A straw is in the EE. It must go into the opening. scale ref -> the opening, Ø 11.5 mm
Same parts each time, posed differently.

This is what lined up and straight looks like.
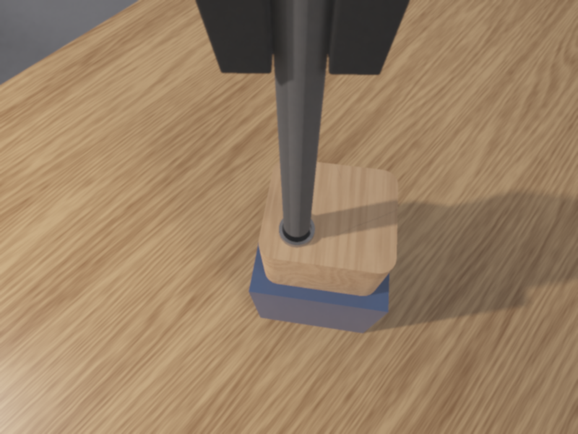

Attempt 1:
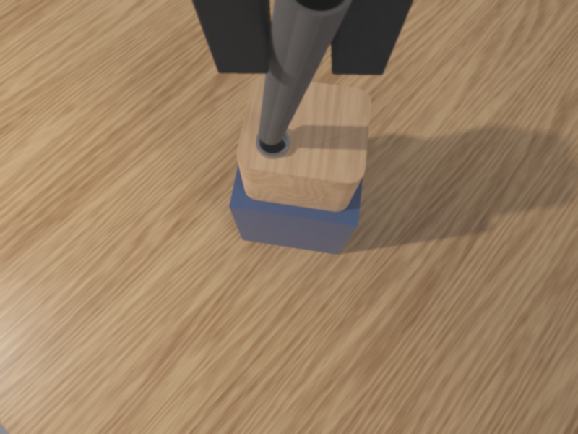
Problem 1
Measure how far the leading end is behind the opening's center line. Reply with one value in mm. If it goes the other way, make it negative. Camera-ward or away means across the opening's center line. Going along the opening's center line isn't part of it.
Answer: 1.4

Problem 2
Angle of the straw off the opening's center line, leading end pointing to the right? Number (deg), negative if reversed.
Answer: -4
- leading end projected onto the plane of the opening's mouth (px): (271, 137)

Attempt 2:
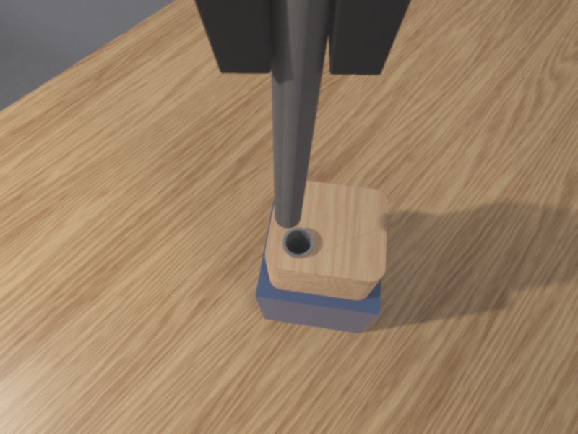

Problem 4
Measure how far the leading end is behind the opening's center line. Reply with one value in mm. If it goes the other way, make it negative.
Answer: 0.8

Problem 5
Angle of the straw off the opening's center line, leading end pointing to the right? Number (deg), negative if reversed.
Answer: -2
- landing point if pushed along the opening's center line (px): (288, 240)

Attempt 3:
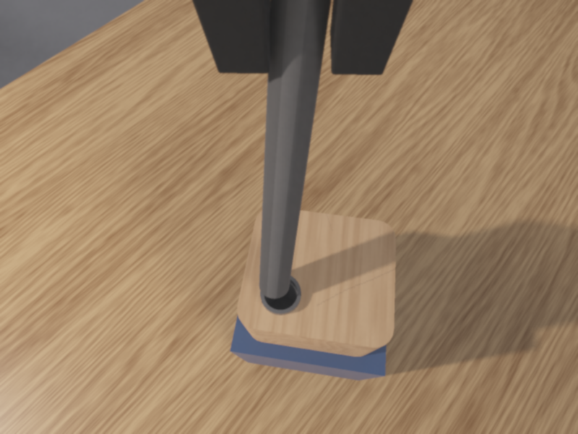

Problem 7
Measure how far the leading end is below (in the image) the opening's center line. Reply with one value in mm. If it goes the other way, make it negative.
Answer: -2.1

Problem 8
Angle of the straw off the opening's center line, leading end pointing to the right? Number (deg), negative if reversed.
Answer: -5
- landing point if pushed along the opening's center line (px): (274, 286)

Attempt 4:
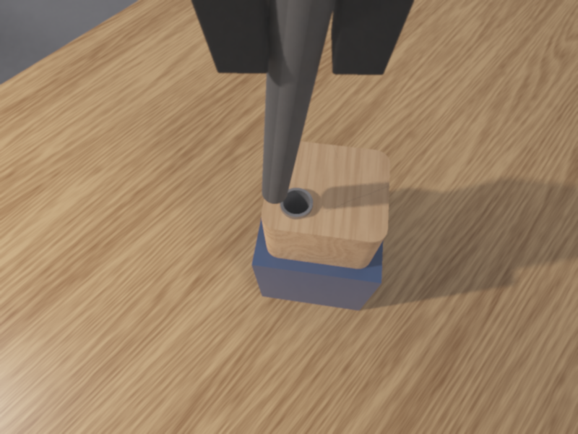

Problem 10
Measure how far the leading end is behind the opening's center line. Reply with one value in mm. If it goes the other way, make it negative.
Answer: -1.2

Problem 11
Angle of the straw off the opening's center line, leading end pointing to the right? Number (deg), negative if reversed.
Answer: -5
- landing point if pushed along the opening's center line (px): (276, 205)

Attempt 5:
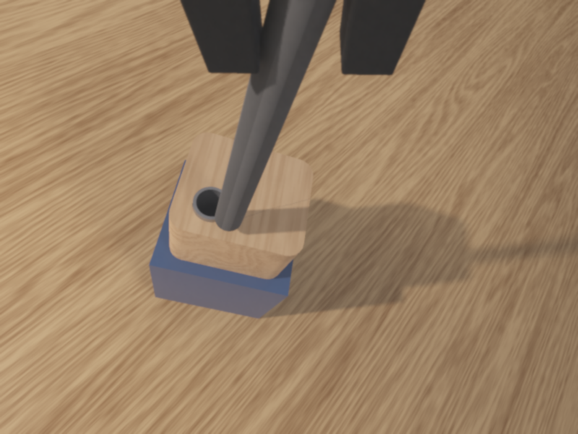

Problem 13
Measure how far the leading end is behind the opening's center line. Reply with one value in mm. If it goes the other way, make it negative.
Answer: -5.6

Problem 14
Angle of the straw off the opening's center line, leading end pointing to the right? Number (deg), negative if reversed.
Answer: 0
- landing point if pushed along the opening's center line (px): (227, 221)
